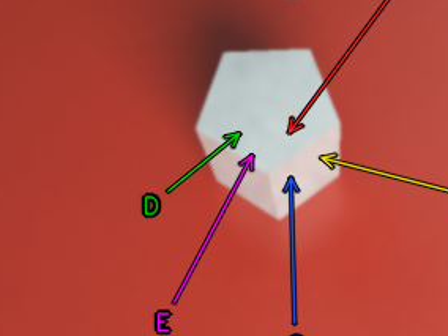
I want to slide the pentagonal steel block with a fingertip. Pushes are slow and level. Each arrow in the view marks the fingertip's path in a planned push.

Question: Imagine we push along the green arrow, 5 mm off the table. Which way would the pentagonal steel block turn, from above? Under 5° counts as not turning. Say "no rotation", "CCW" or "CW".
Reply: CW
